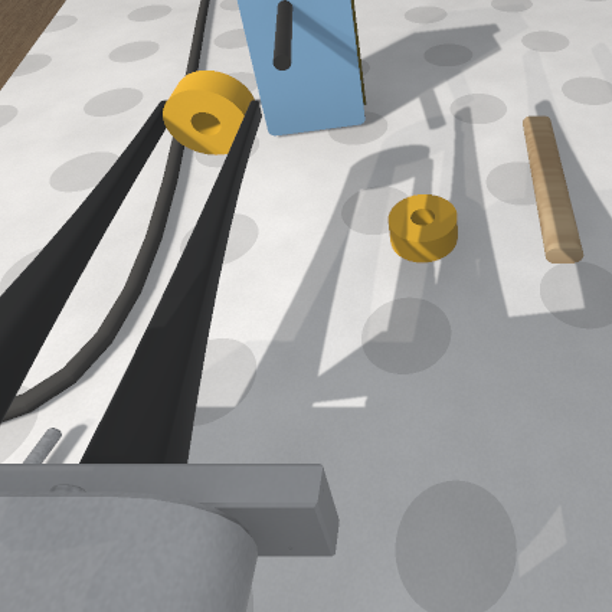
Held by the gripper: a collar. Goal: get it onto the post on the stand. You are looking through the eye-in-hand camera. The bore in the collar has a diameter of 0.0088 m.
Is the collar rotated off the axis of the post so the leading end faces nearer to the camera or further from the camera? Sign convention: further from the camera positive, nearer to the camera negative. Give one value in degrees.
-7.7
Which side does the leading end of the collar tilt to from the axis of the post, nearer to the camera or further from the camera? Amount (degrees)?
7.7° nearer
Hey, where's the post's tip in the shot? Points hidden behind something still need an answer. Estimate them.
(282, 62)
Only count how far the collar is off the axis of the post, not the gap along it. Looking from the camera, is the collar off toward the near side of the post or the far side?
Far side
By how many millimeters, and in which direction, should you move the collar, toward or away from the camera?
9 mm toward the camera
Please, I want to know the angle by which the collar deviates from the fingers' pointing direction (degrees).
0.0
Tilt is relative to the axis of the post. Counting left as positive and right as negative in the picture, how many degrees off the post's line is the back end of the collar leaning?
9.8°
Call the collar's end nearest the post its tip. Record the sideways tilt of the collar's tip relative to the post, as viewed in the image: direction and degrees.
Right, 9.8°
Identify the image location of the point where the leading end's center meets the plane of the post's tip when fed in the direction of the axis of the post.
(222, 78)
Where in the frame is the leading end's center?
(216, 103)
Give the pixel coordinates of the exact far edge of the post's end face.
(280, 70)
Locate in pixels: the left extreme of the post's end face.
(273, 61)
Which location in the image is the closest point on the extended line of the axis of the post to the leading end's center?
(280, 86)
